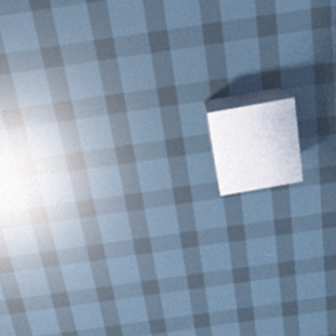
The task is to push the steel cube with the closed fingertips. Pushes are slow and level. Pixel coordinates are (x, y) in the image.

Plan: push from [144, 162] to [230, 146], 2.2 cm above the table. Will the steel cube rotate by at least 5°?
No.

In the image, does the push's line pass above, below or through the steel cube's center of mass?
Through it

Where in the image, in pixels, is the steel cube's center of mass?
[250, 139]

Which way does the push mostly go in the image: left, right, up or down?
right
